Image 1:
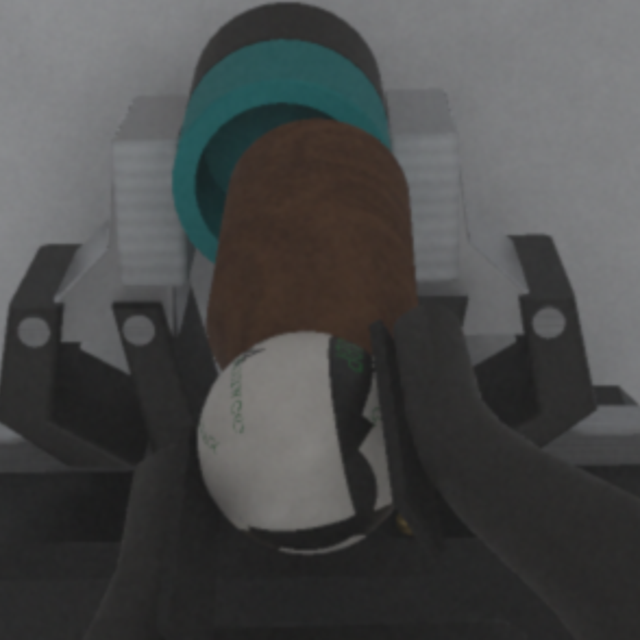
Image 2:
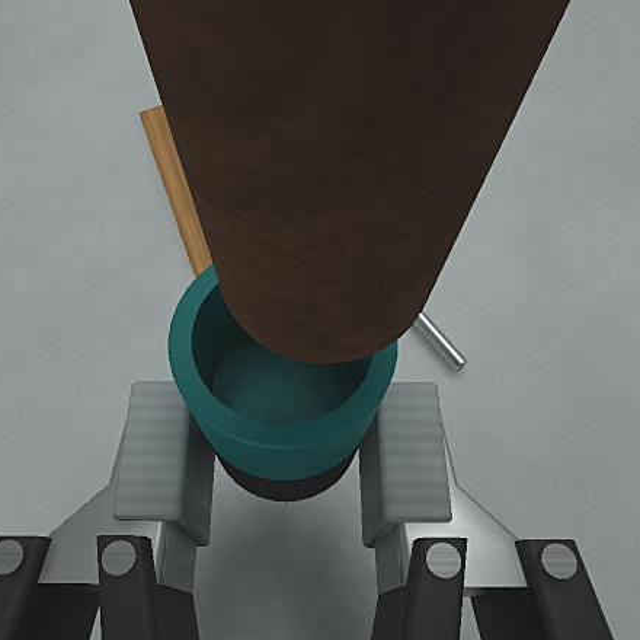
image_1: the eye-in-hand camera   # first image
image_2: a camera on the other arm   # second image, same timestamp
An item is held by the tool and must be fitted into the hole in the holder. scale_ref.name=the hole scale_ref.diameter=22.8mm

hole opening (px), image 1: [283, 186]
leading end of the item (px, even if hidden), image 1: [318, 202]
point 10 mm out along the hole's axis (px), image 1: [281, 216]
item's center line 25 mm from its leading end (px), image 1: [313, 300]
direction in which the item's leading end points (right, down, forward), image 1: [0.05, -0.39, 0.92]
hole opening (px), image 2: [283, 336]
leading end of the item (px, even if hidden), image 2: [325, 265]
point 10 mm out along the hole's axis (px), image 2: [281, 291]
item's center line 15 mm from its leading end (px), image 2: [332, 154]
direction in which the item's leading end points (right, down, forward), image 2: [0.03, 0.26, 0.97]
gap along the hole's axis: 11.3 mm
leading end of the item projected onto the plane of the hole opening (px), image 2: [319, 320]
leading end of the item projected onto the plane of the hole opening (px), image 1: [317, 169]
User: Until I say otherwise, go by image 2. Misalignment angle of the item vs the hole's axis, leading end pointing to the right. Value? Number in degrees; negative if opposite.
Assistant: 1
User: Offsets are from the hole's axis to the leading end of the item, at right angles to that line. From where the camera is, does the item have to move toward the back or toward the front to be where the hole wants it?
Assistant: front
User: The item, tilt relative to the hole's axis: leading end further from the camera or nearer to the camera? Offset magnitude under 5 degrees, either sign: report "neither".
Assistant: neither
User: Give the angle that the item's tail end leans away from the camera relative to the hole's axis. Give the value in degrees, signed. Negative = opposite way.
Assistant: -3
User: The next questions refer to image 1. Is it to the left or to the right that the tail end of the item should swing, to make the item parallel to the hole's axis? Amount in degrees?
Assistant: 1 degree right
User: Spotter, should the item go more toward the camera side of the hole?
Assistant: No
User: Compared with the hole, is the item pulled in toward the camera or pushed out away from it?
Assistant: Pulled in
